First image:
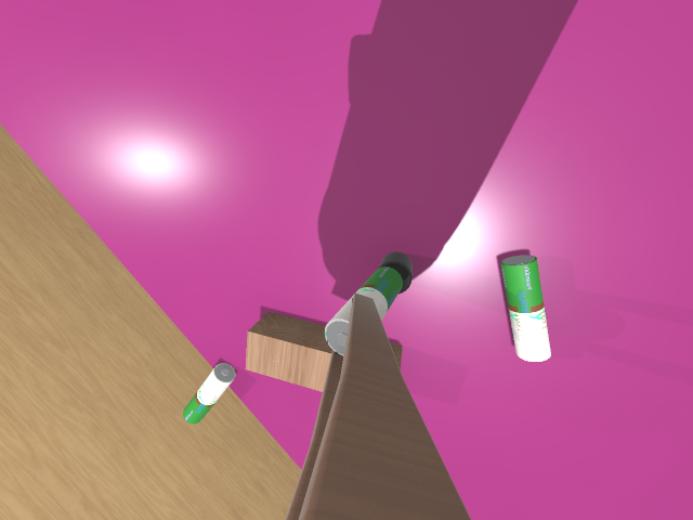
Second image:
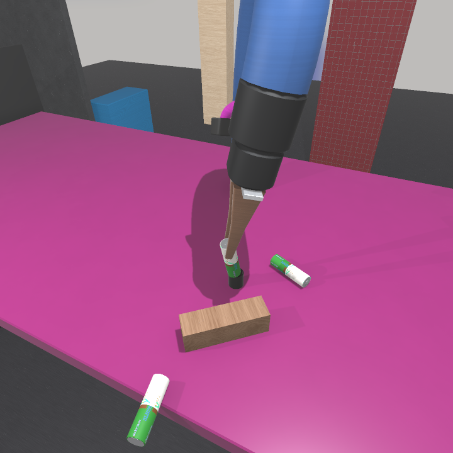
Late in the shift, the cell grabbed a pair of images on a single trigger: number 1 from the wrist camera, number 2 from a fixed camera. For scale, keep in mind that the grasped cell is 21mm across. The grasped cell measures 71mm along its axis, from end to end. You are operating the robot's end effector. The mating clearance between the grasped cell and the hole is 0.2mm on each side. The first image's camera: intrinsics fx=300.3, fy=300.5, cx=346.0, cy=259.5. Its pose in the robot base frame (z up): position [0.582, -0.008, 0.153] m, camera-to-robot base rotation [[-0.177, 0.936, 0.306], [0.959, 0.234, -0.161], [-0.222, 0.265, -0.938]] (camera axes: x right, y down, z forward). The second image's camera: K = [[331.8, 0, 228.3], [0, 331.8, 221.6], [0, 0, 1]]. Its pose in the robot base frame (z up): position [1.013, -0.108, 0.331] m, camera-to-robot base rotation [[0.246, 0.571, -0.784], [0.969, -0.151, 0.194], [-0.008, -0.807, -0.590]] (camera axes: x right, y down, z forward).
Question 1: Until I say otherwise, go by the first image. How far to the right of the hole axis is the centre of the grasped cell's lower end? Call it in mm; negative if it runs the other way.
-3.5
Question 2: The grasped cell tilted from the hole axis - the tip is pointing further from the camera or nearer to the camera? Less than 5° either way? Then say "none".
Nearer
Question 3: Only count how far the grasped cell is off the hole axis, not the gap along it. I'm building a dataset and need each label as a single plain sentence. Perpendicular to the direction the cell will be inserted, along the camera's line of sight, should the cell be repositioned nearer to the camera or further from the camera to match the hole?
It should be repositioned nearer to the camera.
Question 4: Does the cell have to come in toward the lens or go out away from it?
in
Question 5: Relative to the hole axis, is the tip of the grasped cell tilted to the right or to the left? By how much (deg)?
11° right
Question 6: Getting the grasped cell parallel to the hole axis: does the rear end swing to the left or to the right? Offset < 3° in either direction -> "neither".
Right
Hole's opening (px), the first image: (393, 278)
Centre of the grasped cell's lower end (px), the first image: (387, 281)
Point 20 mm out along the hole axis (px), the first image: (391, 288)
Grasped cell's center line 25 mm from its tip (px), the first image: (375, 297)
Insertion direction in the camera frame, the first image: [0.22, -0.26, 0.94]
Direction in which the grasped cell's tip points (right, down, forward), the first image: [0.42, -0.33, 0.85]
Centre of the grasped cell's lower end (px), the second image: (234, 272)
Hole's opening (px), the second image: (236, 272)
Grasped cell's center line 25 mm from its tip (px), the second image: (231, 262)
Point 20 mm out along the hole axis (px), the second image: (236, 263)
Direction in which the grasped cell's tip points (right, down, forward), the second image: [0.16, 0.69, 0.71]
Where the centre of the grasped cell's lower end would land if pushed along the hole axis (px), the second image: (234, 273)
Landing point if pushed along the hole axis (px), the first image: (388, 279)
